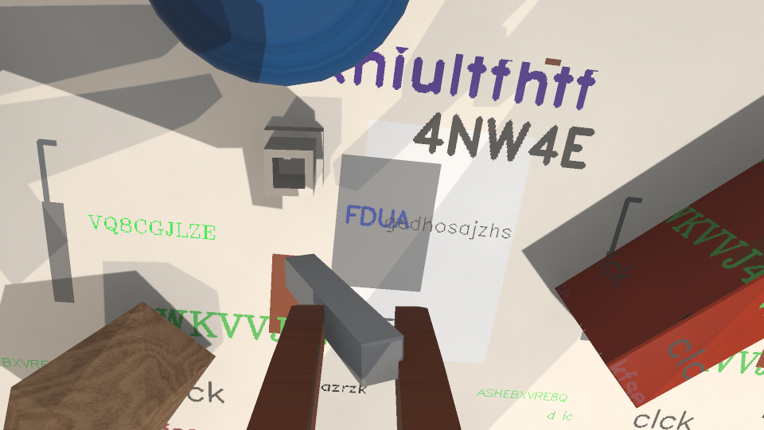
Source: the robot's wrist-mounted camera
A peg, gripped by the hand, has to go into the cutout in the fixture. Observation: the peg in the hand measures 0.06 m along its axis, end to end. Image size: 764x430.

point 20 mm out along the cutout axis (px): [279, 198]
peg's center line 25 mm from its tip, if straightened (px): [289, 319]
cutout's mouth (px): [288, 173]
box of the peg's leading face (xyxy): [285, 255, 312, 283]
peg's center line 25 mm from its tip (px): [326, 299]
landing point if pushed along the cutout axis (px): [302, 252]
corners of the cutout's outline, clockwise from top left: [272, 157], [304, 158], [305, 188], [273, 188]
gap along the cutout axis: 10.7 mm
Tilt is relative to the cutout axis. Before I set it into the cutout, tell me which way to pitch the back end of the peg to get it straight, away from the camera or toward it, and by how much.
Away from the camera by 15.7°
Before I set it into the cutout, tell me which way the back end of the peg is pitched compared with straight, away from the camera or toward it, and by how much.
Toward the camera by 15.7°
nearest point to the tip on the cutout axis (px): [284, 186]
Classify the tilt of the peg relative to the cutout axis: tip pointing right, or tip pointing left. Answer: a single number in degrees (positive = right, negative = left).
-16.9
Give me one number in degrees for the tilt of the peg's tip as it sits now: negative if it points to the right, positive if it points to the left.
+16.9°
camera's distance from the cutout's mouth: 15.6 cm
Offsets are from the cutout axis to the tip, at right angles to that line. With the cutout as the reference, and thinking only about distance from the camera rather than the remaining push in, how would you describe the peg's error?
Further from the camera than the target
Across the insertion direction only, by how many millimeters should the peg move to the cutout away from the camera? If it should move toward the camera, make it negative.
-23.2 mm
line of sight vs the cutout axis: 19.4°
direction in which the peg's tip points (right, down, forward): [-0.40, -0.20, 0.90]
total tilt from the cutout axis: 22.9°
